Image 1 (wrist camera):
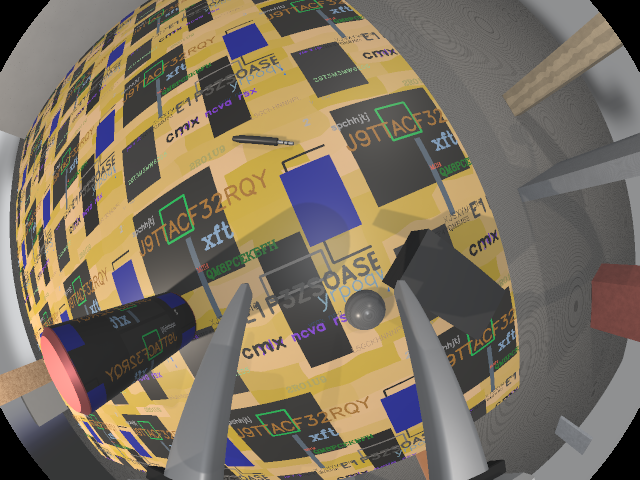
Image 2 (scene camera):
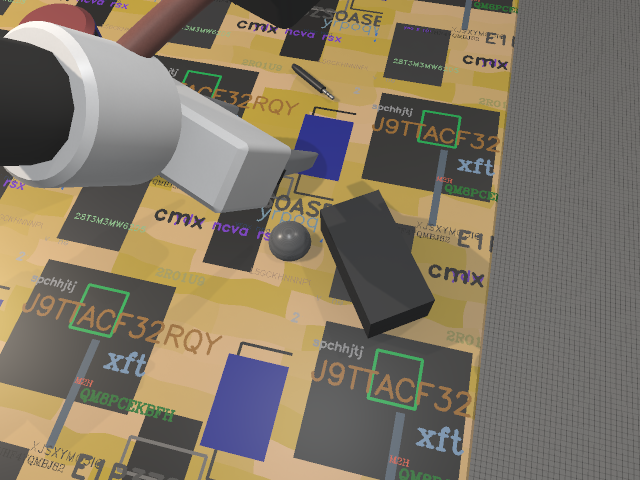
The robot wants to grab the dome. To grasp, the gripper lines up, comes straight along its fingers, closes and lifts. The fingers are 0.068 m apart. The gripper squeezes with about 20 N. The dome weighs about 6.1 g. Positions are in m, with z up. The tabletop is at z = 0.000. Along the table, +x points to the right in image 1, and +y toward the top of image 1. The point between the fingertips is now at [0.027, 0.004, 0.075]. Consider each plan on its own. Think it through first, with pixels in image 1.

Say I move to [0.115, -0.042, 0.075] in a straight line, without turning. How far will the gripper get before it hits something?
Path of the gripper's tip: [323, 289] to [471, 356]
Height above the table: 0.075 m to 0.075 m
Nothing is in the way.
Answer: All the way

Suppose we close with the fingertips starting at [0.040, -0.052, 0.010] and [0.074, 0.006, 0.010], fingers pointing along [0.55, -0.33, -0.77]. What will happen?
Open fingertips: [338, 341] and [384, 267]
Their height above the table: 0.010 m
Way in: clear.
The fingers overlap it by 0.004 m from their tips.
They meet a corner or a slope.
That's too steep for friction to hold.
Answer: It slips out of the fingers as they lift.

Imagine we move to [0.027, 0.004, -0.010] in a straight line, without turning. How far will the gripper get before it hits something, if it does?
Path of the gripper's tip: [323, 289] to [322, 268]
Height above the table: 0.075 m to -0.010 m
After 0.072 m, a finger hits the table at [367, 272].
Answer: About 0.072 m

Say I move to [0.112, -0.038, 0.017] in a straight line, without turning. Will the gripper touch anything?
Path of the gripper's tip: [323, 289] to [428, 321]
Height above the table: 0.075 m to 0.017 m
After 0.076 m, a finger hits the block at [449, 313].
Answer: Yes

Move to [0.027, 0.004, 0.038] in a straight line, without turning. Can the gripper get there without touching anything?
Path of the gripper's tip: [323, 289] to [322, 277]
Height above the table: 0.075 m to 0.038 m
Nothing is in the way.
Answer: Yes.
